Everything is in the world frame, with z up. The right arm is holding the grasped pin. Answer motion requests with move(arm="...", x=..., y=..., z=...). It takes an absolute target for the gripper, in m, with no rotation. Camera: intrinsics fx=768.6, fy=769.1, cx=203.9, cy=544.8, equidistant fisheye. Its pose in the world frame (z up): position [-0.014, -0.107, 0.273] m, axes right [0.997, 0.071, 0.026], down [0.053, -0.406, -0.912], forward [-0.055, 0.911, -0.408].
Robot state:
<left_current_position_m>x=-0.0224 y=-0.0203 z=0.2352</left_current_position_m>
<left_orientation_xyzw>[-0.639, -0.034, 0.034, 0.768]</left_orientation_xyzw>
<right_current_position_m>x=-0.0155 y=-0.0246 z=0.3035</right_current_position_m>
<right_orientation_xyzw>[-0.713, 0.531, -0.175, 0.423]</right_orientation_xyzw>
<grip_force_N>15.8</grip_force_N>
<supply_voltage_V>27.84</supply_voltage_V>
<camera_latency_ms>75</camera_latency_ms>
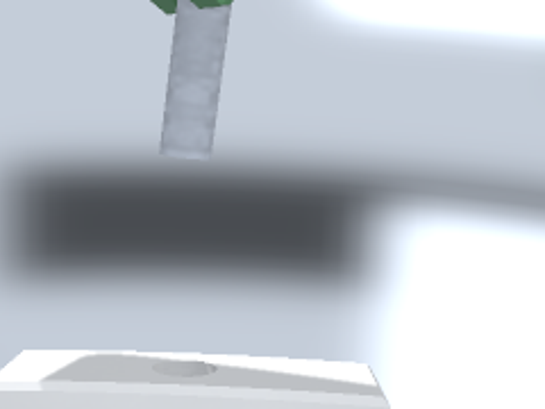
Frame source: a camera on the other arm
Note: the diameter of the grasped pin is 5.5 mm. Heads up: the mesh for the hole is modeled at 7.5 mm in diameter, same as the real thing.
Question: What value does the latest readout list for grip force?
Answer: 15.8 N

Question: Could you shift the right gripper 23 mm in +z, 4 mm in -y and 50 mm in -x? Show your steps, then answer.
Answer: Now at x=-0.0155 y=-0.0246 z=0.3035
Move by x=-0.0500 y=-0.0040 z=0.0230
x: -0.0155 - 0.0500 = -0.0655
y: -0.0246 - 0.0040 = -0.0286
z: 0.3035 + 0.0230 = 0.3265
Final answer: move(arm="right", x=-0.0655, y=-0.0286, z=0.3265)
